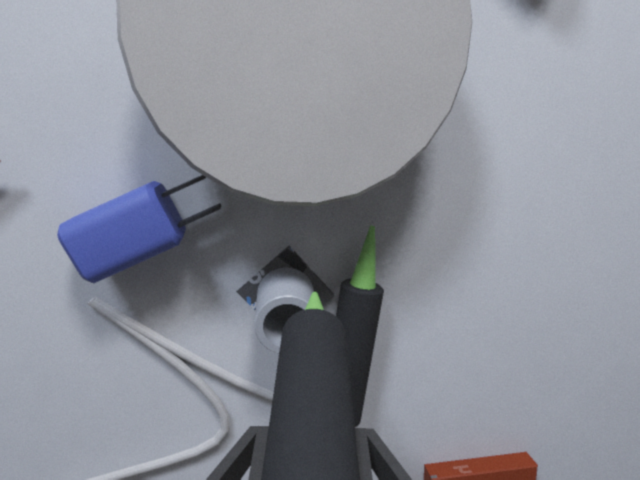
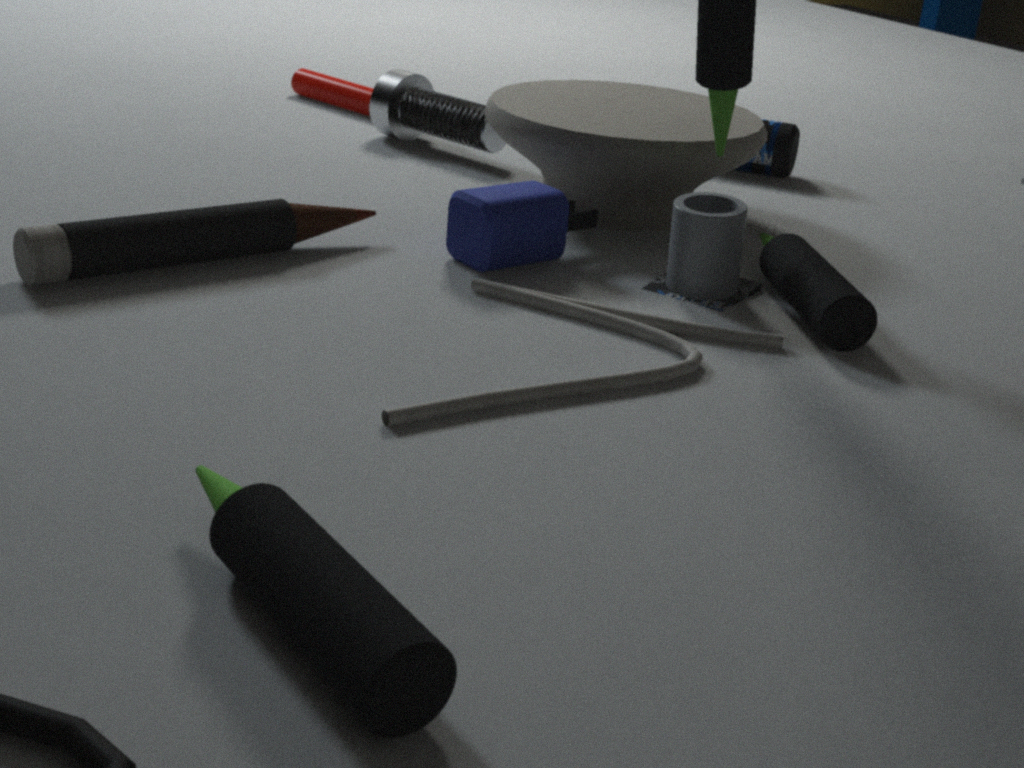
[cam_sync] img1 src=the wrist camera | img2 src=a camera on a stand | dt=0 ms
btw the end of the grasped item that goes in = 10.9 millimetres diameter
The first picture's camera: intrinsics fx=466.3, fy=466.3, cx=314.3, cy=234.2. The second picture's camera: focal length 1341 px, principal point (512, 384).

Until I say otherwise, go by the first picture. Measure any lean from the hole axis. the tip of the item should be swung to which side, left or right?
left
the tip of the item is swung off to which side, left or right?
right
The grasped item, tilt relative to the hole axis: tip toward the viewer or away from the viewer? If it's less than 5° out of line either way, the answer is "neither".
neither
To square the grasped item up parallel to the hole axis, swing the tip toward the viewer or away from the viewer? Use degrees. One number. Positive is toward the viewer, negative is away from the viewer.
-2
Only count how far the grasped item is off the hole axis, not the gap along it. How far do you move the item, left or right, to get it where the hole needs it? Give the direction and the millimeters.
11.1 mm left
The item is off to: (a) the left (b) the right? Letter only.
b
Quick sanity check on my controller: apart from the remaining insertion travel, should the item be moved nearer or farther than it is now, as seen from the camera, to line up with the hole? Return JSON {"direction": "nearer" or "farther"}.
{"direction": "farther"}
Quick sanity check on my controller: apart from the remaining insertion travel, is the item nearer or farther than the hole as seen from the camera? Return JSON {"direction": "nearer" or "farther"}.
{"direction": "nearer"}
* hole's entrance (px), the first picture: (287, 325)
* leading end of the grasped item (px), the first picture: (314, 294)
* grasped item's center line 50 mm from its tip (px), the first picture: (312, 387)
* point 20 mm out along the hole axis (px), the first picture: (288, 354)
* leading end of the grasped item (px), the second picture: (720, 155)
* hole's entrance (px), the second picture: (710, 204)
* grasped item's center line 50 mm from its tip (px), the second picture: (726, 9)
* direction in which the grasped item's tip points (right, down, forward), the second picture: [0.04, 0.85, 0.52]
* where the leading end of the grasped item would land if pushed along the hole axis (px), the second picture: (716, 185)
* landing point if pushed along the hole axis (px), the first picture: (312, 282)
